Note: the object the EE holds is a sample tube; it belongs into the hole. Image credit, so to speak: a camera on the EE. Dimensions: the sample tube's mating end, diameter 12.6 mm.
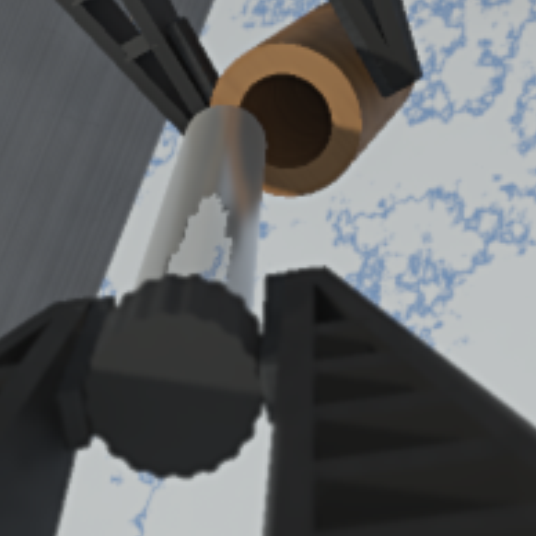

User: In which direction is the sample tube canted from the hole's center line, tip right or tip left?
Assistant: Left

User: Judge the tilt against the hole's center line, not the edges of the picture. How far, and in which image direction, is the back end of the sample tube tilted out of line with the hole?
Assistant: 14.7° to the right

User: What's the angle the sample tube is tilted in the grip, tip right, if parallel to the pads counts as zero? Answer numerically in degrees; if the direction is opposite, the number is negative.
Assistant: 0.0

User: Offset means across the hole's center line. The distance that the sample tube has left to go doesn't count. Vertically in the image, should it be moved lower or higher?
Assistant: Higher

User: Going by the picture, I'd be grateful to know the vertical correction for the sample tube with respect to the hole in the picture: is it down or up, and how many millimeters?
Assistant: Up, 3 mm

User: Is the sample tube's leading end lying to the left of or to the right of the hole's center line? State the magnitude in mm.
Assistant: Left, 8 mm

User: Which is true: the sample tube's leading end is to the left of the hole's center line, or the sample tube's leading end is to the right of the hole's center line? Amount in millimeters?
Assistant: Left, 8 mm

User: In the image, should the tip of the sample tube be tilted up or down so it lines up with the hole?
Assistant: up
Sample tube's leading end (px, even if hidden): (225, 143)
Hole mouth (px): (284, 121)
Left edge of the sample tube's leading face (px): (188, 143)
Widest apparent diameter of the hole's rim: 98 px
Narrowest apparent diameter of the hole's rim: 91 px
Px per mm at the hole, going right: 6.2
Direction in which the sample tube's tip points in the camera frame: [-0.03, -0.27, 0.96]
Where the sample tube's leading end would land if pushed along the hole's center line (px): (236, 134)
